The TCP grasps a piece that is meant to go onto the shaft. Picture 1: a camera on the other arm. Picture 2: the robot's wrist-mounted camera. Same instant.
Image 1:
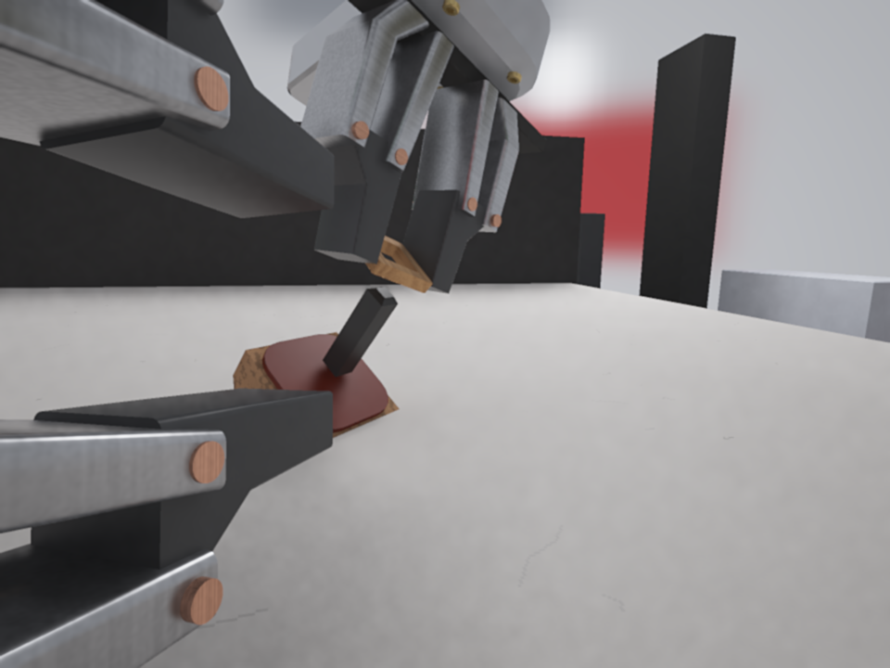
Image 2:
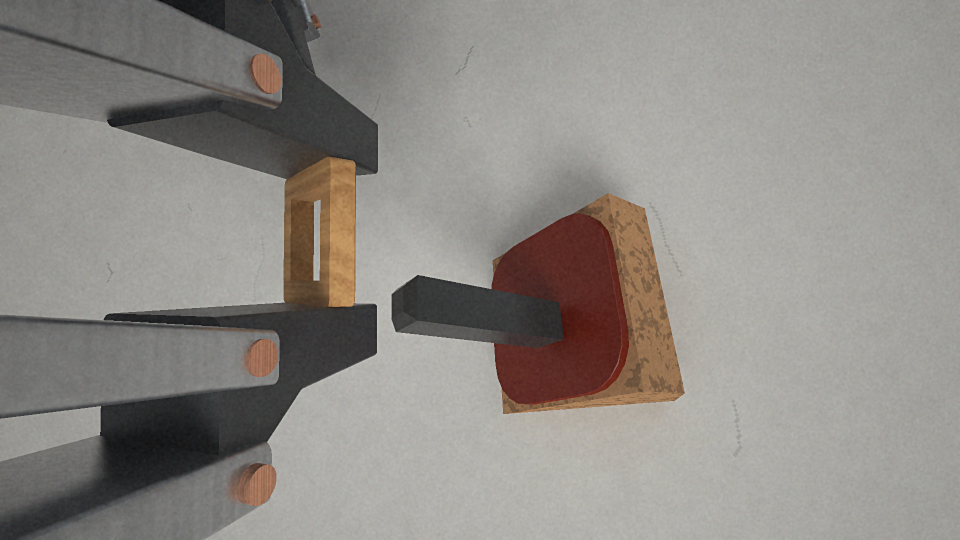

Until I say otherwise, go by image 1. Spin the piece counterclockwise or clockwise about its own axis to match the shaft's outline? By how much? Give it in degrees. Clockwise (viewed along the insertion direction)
Counterclockwise, 18 degrees
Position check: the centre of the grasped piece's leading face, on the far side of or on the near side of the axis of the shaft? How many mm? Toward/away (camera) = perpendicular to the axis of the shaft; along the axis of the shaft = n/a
Near side, 9 mm
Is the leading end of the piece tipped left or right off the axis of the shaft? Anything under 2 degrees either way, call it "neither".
Left
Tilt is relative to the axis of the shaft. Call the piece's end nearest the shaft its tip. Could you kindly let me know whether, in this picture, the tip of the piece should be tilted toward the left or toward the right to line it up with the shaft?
The tip should be tilted toward the right.
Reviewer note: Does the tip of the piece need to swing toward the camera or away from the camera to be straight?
The tip needs to swing 10° away from the camera.
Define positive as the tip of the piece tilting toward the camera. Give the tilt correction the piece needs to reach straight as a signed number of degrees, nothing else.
-10
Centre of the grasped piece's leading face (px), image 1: (384, 262)
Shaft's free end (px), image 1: (385, 292)
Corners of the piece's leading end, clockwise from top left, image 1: (342, 229), (395, 253), (425, 294), (371, 273)
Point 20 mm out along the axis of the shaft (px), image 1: (413, 249)
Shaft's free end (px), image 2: (397, 302)
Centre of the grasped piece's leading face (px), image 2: (328, 238)
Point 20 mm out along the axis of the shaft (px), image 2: (289, 286)
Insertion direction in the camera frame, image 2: [0.81, 0.18, 0.56]
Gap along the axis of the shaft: 14 mm
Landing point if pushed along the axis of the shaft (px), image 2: (398, 253)
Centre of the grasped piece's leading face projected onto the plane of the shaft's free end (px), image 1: (365, 294)
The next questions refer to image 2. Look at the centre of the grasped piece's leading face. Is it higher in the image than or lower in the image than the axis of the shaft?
Higher
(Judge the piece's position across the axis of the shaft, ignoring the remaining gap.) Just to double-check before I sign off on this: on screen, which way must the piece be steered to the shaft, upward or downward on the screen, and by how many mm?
Downward, 10 mm
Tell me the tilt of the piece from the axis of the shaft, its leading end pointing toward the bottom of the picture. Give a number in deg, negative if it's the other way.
-9
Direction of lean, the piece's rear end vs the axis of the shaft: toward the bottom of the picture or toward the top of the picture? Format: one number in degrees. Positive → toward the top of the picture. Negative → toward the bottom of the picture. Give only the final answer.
-9
